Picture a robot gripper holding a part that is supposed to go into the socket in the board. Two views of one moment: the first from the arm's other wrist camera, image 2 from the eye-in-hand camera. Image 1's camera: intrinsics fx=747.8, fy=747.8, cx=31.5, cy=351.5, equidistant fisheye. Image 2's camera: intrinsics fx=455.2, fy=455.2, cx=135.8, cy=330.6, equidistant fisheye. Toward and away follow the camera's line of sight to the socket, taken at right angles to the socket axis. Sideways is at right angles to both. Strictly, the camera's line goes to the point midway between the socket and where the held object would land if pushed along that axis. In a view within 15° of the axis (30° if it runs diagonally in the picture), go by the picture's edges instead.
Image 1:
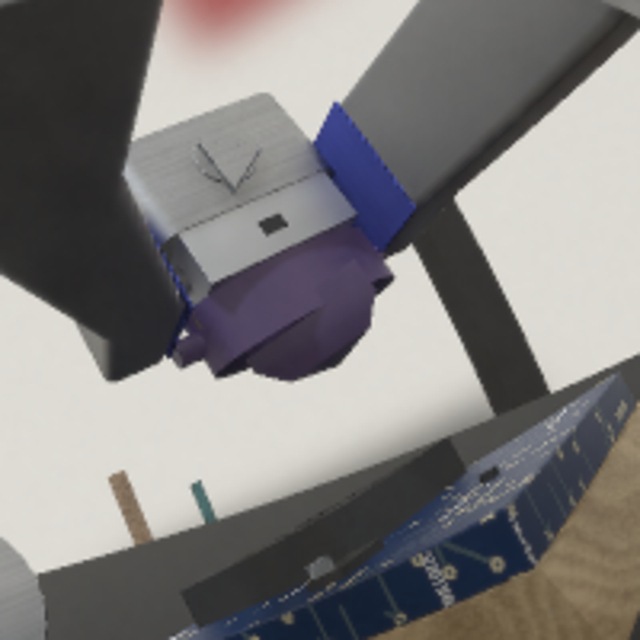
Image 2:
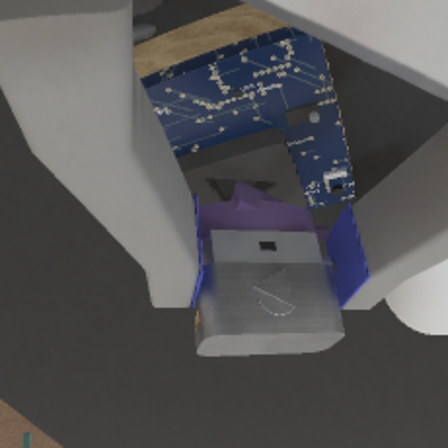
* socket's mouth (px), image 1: (320, 514)
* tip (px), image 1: (333, 359)
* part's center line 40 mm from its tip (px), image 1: (197, 167)
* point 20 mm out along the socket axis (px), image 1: (266, 416)
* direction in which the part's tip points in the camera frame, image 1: [0.44, 0.81, -0.38]
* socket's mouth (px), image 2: (239, 194)
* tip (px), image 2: (248, 196)
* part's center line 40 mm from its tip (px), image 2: (269, 329)
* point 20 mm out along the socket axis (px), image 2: (246, 241)
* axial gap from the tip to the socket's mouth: 19.6 mm
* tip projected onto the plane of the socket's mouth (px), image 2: (239, 147)
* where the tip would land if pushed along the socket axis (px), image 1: (398, 470)
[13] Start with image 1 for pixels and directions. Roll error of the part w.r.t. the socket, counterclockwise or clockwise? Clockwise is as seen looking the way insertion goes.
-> clockwise
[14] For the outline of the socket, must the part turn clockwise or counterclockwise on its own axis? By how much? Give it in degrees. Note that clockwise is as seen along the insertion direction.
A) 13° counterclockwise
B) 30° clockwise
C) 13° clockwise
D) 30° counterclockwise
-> D
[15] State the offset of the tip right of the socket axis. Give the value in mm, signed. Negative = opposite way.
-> 14.6
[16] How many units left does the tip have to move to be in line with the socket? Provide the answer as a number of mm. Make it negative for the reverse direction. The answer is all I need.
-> 14.6
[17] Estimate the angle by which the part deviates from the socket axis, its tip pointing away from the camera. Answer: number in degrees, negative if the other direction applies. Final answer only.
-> -1
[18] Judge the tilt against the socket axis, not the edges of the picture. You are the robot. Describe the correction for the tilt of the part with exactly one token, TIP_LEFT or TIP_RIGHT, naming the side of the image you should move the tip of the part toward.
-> TIP_LEFT
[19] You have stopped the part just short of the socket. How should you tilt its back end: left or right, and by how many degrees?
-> Right, 2°
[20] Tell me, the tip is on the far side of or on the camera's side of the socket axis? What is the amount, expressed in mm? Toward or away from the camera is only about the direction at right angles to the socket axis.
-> camera's side, 19.2 mm
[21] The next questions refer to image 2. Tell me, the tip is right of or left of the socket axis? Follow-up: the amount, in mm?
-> right, 2.7 mm
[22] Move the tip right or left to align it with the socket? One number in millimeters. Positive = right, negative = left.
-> -2.7
